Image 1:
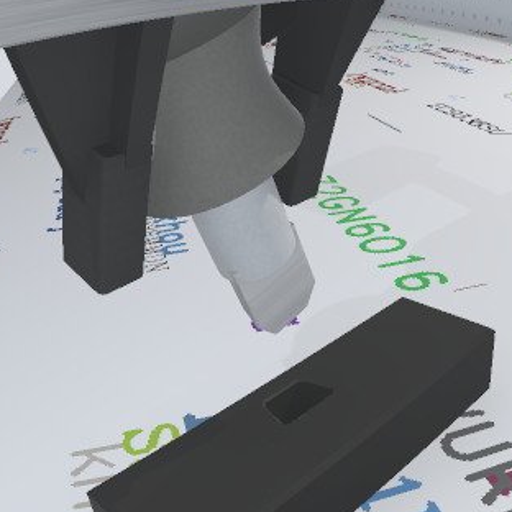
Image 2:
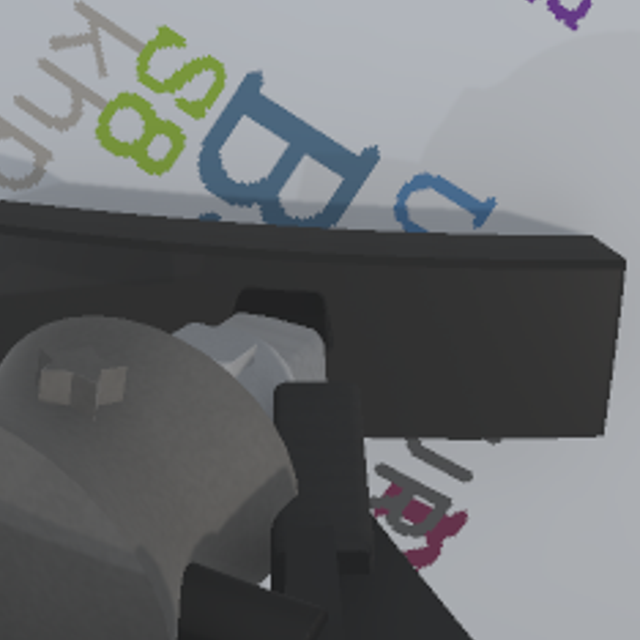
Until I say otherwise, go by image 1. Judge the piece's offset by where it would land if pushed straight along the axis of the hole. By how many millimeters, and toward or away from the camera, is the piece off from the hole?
3 mm away from the camera.
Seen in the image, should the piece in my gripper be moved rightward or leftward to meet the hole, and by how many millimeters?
Rightward, 1 mm
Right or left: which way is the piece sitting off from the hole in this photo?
left
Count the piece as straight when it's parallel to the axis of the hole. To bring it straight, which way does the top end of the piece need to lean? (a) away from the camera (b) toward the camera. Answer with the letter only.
a
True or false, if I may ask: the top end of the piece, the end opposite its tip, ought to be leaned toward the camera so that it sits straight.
False
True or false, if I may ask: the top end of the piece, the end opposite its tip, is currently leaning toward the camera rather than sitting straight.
True
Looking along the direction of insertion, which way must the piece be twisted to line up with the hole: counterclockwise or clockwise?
counterclockwise
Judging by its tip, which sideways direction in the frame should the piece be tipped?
Left
